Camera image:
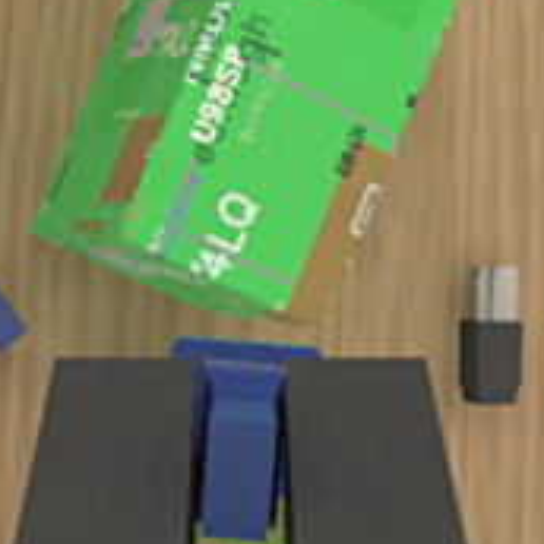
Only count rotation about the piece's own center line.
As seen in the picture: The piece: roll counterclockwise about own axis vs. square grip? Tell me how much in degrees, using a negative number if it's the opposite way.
-4
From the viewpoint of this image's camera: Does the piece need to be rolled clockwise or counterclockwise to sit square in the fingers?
counterclockwise
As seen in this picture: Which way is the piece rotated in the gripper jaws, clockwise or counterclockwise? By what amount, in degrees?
4° clockwise
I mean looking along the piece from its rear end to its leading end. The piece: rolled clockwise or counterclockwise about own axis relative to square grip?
clockwise
